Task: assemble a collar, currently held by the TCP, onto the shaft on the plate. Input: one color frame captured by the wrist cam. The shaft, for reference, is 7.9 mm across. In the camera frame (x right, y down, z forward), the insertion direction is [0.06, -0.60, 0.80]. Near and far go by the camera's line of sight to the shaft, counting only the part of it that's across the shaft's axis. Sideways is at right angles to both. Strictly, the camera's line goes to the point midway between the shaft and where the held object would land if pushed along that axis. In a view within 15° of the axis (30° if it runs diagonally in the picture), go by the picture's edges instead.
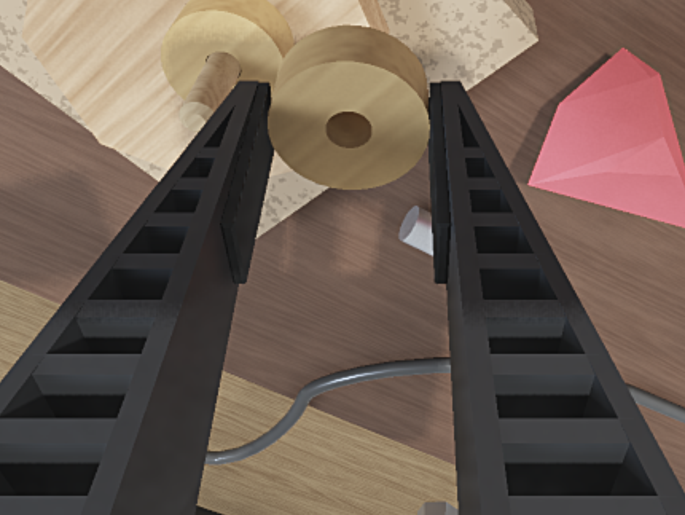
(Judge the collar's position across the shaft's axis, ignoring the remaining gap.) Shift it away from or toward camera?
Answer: Away

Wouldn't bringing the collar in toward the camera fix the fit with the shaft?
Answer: No

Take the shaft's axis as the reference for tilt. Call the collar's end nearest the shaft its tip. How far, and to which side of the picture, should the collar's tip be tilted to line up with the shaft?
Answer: 4° to the right

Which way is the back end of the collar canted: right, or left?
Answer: It's canted right.
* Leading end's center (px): (352, 90)
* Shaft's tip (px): (195, 122)
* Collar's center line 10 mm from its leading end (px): (349, 122)
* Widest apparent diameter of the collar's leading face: 151 px
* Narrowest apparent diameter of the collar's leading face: 123 px
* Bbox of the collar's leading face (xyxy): [276, 24, 427, 148]
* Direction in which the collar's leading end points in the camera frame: [0.00, -0.63, 0.78]
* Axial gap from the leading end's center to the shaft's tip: 3.1 mm
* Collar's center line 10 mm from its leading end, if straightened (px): (346, 120)
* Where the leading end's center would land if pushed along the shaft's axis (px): (354, 81)
